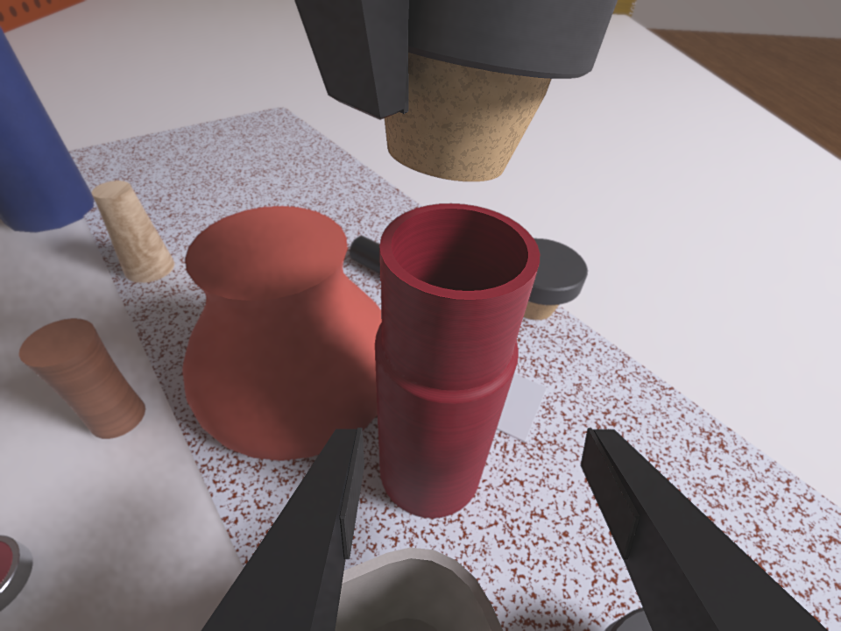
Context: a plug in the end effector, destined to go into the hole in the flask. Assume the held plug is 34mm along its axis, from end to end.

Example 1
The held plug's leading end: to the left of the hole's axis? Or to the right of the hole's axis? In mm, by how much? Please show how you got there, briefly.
Leading end at (446, 156), hole at (459, 245)
Gap along the axis ≈ 21.8 mm
Pushed straight in, it lands at (438, 238)
Its miss has a component of 21.6 px to the left
Scale that way ≈ 3.93 px/mm
Offset = 21.6 / 3.93 = 5.5 mm
Final answer: left, 5.5 mm
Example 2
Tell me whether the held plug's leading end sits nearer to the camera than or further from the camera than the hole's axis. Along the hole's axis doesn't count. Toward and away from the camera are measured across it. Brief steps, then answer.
Leading end at (446, 156), hole at (459, 245)
Gap along the axis ≈ 21.8 mm
Pushed straight in, it lands at (438, 238)
Its miss has a component of 4.7 px further from the camera
Scale that way ≈ 2.3 px/mm
Offset = 4.7 / 2.3 = 2.0 mm
Final answer: further
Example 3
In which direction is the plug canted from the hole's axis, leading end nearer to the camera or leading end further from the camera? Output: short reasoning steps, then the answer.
If it were straight, the plug would be seen about 65° from end-on
It's seen about 71° from end-on
Its back end leans 71 - 65 = 6° further from the camera, so its leading end points nearer to the camera
Final answer: nearer
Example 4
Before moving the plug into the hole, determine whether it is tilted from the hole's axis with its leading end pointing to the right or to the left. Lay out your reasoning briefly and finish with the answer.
Leading end at (446, 156)
20 mm back along its center line: (466, 54)
If it were straight, that would be at (455, 55)
The difference has a component of 10.9 px to the right
At about 5.22 px/mm, that's 10.9 / 5.22 = 2.1 mm
Its back end leans asin(2.1 / 20) = 6° that way, so its leading end points to the left
Final answer: left
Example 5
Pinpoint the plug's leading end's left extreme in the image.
(388, 145)
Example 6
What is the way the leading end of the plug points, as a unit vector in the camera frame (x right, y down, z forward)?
[-0.16, 0.77, 0.62]
